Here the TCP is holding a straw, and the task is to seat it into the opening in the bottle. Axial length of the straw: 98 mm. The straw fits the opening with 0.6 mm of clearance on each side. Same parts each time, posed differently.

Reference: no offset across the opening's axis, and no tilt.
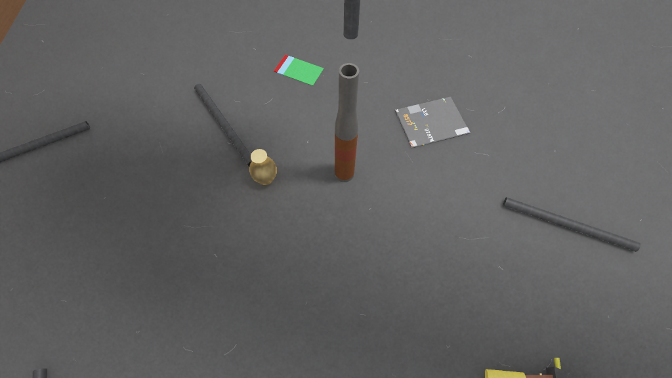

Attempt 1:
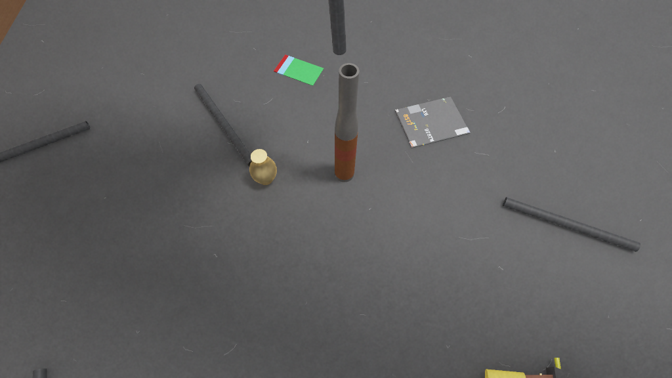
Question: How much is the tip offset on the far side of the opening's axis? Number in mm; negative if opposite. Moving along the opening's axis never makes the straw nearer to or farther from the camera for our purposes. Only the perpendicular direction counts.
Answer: 8.8
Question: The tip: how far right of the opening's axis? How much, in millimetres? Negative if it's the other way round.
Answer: -5.6
